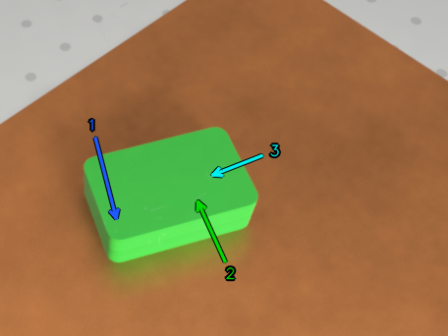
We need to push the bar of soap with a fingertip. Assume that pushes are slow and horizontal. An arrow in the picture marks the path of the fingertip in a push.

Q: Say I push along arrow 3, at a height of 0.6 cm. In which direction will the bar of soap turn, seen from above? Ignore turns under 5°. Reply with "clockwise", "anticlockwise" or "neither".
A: neither
